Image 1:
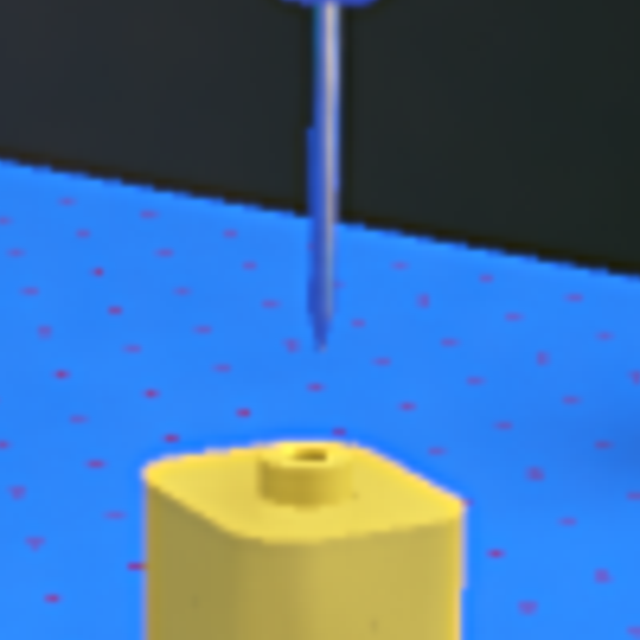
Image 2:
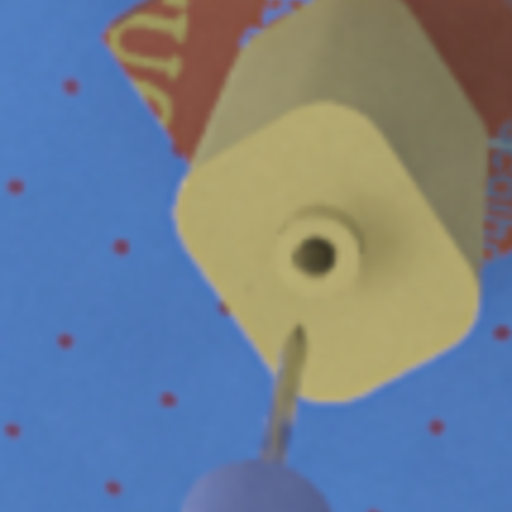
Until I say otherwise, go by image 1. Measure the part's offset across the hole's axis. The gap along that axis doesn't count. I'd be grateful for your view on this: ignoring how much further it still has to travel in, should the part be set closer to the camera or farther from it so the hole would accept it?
closer
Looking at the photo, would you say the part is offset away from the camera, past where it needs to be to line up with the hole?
Yes
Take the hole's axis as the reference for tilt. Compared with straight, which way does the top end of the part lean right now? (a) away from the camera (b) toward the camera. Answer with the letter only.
a
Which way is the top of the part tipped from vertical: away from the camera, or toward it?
away
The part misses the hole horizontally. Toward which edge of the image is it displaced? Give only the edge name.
right
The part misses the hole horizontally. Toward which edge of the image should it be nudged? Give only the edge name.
left
